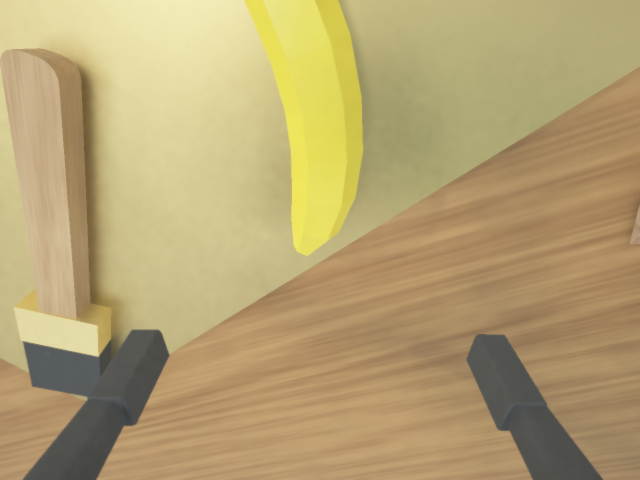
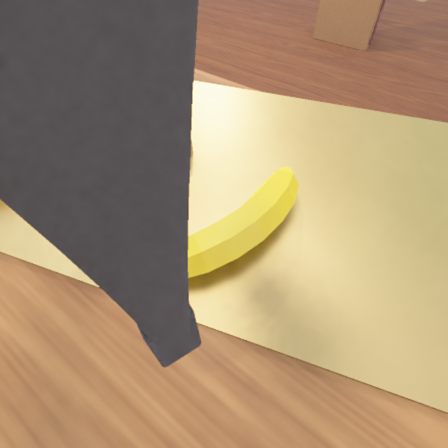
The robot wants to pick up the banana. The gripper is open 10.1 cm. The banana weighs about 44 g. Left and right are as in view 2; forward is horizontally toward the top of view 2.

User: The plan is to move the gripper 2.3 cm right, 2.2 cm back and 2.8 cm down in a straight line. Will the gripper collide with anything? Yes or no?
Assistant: No
